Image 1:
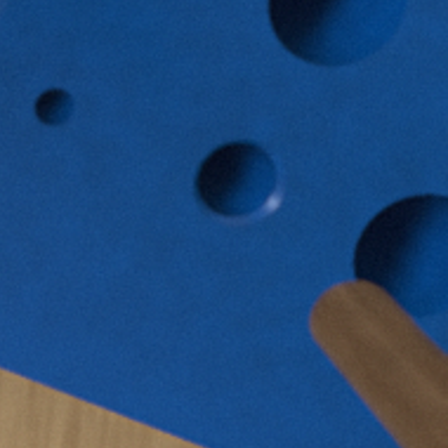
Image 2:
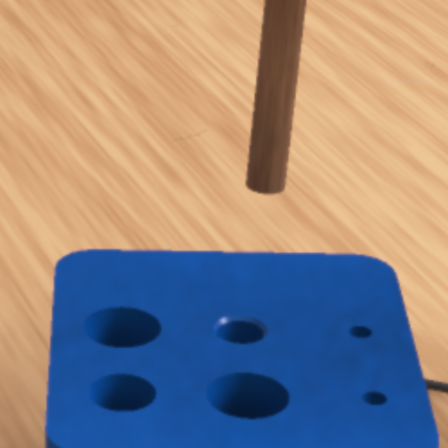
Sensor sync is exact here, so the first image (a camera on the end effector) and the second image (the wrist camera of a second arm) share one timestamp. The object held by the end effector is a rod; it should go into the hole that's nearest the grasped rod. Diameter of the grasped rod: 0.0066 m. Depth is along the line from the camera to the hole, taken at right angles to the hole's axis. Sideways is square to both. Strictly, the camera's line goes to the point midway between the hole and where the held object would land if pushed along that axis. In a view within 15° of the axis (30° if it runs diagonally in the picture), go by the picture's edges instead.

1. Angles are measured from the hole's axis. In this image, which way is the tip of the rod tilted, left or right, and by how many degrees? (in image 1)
Right, 2 degrees

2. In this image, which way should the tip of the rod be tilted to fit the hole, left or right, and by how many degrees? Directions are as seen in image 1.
Left, 2 degrees

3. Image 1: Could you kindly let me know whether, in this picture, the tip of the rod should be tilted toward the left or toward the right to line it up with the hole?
The tip should be tilted toward the left.

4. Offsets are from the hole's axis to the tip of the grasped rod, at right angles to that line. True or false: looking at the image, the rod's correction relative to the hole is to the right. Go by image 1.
True

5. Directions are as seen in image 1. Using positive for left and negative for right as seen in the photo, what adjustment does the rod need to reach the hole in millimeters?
-1.4 mm

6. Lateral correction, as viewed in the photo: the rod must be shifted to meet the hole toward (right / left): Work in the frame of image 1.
Right

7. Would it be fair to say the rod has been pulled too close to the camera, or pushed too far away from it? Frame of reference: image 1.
pulled

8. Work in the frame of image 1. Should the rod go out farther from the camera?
Yes
